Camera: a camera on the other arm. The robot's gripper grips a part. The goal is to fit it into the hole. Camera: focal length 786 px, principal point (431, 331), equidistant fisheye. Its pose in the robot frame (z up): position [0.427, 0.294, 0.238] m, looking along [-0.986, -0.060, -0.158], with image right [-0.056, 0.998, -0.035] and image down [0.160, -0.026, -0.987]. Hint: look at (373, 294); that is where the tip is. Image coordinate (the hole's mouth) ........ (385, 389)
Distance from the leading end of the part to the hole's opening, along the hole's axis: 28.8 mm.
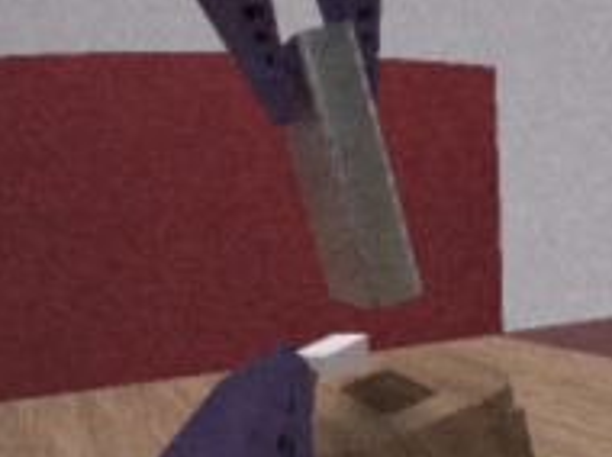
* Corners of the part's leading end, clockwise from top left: (328, 296), (375, 280), (426, 291), (372, 310)
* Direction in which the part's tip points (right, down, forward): [0.25, 0.94, 0.25]
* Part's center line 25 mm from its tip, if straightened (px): (350, 210)
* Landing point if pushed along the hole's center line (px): (399, 386)
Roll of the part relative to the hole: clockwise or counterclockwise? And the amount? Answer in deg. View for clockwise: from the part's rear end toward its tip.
1° clockwise
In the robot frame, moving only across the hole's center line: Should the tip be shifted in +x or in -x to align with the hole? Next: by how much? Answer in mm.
Can't tell exactly from this view: somewhere between 10 mm -x and 2 mm +x. I'd look again from closer, or from another side.
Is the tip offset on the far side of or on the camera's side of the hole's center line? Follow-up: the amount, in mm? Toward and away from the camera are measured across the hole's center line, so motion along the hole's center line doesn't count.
Hard to tell from this view: somewhere between 9 mm to the camera's side and 4 mm to the far side. A closer look or another angle would help.
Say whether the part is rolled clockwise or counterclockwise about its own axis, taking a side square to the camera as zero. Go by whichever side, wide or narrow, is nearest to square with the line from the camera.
Counterclockwise
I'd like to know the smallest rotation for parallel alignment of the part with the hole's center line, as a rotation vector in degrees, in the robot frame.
[0, 0, 0]
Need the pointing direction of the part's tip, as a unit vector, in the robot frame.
[-0.11, 0.21, -0.97]
